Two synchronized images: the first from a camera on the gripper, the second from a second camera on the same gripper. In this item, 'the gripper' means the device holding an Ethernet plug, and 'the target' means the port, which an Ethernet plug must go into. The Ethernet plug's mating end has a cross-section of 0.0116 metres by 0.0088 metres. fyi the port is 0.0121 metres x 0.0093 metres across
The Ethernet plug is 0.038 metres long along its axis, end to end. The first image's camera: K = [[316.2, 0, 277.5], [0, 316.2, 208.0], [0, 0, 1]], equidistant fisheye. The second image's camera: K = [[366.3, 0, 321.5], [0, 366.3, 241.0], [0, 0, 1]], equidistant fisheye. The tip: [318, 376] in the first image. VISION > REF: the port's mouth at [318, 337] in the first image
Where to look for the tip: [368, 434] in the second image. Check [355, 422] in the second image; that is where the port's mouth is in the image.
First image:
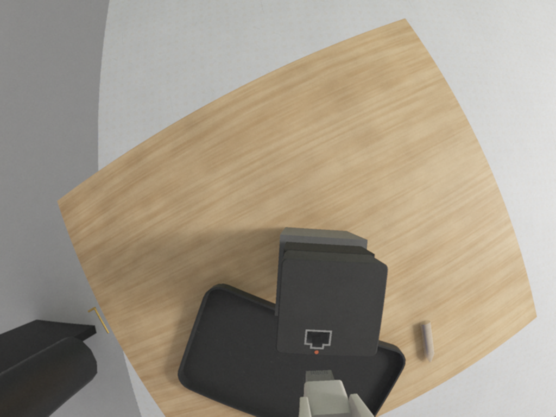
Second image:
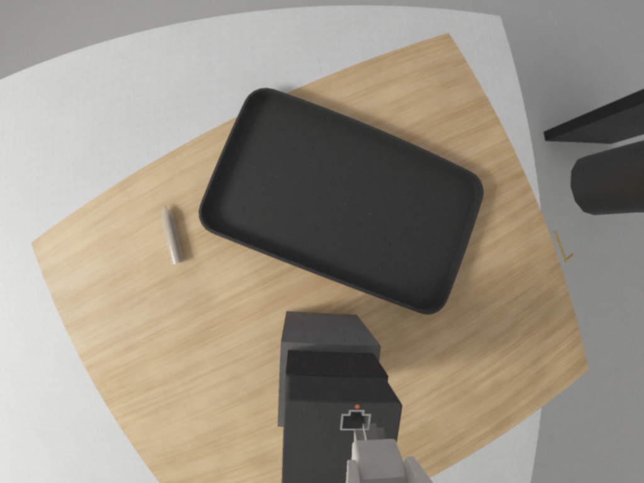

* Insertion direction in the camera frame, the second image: [-0.06, 0.00, 1.00]
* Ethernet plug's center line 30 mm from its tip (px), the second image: [379, 478]
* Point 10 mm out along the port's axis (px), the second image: [358, 432]
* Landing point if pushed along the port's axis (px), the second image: [358, 406]
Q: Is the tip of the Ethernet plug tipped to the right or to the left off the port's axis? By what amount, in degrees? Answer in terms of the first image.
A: Left, 3°
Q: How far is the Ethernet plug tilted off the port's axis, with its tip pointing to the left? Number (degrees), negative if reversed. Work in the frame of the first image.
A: 3
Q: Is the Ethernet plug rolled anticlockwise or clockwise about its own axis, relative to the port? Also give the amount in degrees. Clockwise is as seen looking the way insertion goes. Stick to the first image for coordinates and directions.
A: Anticlockwise, 4°
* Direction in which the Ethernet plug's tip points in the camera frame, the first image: [0.00, 0.00, 1.00]
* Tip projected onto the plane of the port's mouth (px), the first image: [315, 351]
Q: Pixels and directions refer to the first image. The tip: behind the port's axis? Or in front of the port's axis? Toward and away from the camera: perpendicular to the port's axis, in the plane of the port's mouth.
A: Behind
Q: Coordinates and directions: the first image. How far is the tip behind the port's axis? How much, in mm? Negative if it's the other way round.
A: 8.3
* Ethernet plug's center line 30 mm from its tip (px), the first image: [327, 414]
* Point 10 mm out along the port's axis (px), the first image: [319, 345]
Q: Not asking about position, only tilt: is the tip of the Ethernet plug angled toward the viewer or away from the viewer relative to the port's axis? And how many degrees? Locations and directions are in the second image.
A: Away, 1°
